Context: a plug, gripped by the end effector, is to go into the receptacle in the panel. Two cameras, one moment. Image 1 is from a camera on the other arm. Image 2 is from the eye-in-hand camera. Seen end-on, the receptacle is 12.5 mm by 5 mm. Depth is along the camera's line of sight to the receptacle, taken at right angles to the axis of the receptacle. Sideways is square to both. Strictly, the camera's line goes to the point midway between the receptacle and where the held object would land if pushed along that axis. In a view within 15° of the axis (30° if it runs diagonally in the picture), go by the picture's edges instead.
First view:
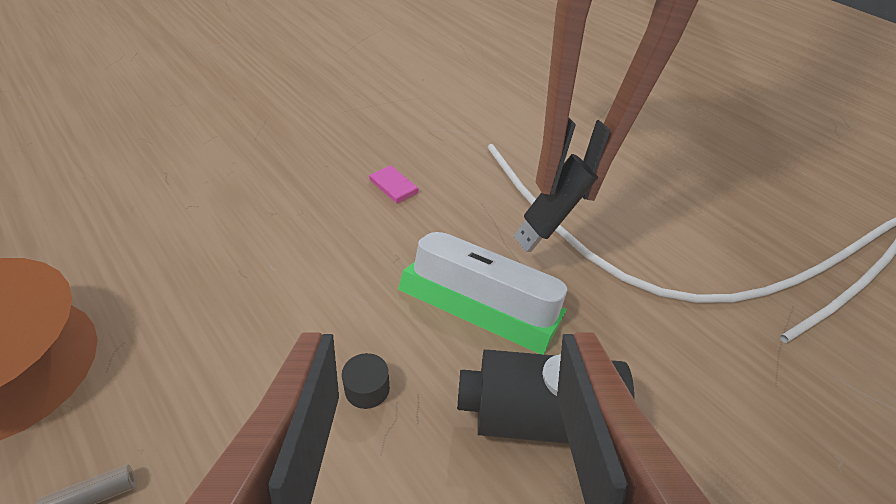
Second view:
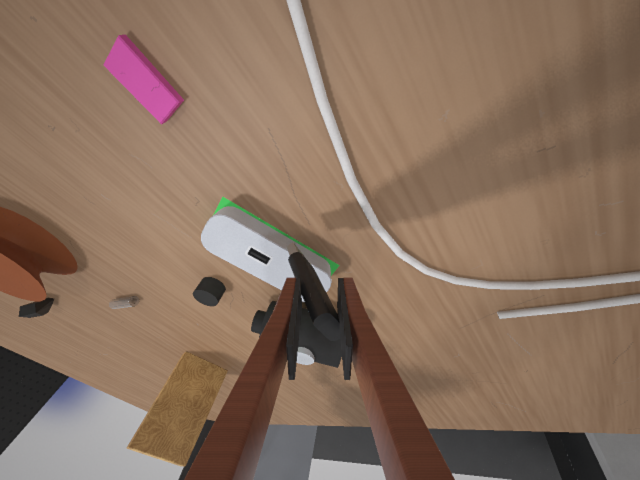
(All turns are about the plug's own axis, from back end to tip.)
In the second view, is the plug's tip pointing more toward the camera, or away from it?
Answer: Away
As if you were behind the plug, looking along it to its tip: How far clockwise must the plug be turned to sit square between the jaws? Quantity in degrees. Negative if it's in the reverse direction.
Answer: 29.7
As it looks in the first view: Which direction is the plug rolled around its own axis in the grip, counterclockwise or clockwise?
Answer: Counterclockwise
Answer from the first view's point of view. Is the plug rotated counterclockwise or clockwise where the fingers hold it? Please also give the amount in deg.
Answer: Counterclockwise, 29.7°
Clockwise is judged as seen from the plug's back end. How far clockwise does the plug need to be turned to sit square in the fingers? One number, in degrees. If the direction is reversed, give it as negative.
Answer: 29.7
